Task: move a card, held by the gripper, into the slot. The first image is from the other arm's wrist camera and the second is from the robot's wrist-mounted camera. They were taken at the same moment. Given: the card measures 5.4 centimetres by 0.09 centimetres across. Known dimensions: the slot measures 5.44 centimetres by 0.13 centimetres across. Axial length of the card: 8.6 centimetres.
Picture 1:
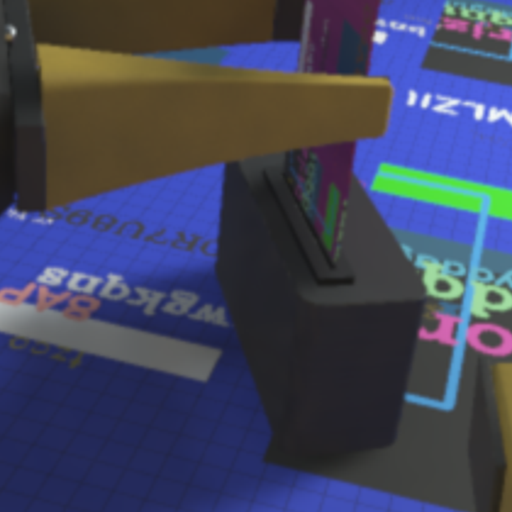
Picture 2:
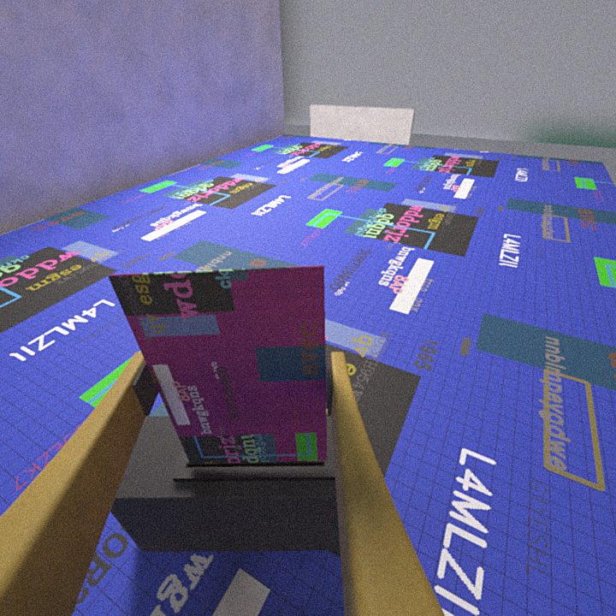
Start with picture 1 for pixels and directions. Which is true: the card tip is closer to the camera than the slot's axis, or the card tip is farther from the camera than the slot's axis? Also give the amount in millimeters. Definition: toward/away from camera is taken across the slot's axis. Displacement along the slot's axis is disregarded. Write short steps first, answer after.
Picture 1: lower end at (308, 213), slot at (305, 216)
Picture 2: lower end at (258, 461), slot at (255, 464)
Let g be the gap along the axis, d the offset away from picture 1's camera, and s the offset to the right in picture 1
s ≈ 0.6 mm
In picture 1 it looks 1.1 mm out along the axis: 0.87 g + 0.49 d = 1.1
In picture 2 it looks 1.4 mm across the axis (right is positive): -0.81 d + 0.59 s = 1.4
Solving: g = 2.0 mm, d = -1.3 mm
So: closer, 1.3 mm

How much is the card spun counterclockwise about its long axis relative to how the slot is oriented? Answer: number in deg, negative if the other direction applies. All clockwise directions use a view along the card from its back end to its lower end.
0

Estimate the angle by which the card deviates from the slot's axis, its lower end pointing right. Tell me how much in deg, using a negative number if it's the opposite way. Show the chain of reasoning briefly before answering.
Lower end at (308, 213)
50 mm back along its center line: (332, 47)
If it were straight, that would be at (331, 48)
The difference has a component of 1.3 px right
At about 3.8 px/mm, that's 1.3 / 3.8 = 0.3 mm
Its back end leans asin(0.3 / 50) = 0° that way
So: 0
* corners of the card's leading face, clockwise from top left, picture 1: (284, 172), (287, 172), (336, 259), (332, 259)
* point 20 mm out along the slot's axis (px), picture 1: (314, 154)
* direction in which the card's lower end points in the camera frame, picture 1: [-0.14, 0.87, 0.47]
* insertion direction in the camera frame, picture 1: [-0.13, 0.86, 0.50]
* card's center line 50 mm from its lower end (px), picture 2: (238, 372)
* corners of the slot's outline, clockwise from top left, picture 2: (189, 463), (321, 462), (321, 465), (189, 466)
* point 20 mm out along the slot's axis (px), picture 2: (249, 435)
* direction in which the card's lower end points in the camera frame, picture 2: [0.05, 0.81, 0.58]
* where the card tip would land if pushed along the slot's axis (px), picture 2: (258, 464)
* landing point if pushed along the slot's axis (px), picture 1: (307, 219)
